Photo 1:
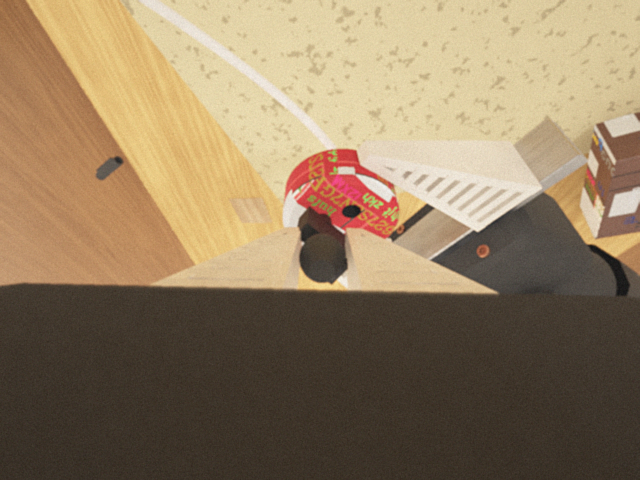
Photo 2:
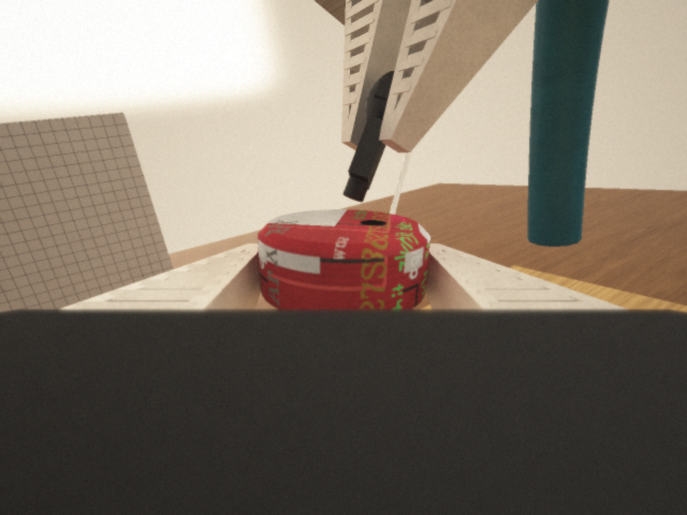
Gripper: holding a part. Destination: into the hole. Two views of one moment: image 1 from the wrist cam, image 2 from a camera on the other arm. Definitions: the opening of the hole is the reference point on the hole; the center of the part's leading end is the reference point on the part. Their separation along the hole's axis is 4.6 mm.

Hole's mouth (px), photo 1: (351, 211)
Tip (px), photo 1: (322, 221)
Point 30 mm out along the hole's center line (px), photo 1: (359, 286)
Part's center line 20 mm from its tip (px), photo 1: (322, 247)
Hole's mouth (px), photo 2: (373, 222)
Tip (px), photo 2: (352, 198)
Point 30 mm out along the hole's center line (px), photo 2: (378, 89)
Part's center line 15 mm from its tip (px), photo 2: (373, 144)
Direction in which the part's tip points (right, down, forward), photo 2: [-0.36, 0.93, 0.03]
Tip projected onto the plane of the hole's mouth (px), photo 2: (352, 215)
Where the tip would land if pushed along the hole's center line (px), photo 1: (322, 211)

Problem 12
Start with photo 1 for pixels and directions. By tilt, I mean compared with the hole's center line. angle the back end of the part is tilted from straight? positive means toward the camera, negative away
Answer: +25°

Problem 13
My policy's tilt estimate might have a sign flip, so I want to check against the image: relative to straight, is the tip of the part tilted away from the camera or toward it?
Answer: The tip is tilted away from the camera.

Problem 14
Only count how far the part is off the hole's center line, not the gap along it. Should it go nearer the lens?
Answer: No

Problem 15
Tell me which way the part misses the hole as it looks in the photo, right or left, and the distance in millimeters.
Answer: Left, 9.7 millimeters

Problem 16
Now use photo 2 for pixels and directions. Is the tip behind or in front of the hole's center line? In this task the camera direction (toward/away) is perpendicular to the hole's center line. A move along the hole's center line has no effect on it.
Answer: Behind

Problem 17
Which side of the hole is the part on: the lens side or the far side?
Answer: the far side

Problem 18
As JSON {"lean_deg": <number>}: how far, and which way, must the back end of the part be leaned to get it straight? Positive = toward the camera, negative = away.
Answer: {"lean_deg": 17}

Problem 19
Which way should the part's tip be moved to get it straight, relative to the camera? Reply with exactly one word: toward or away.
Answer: away
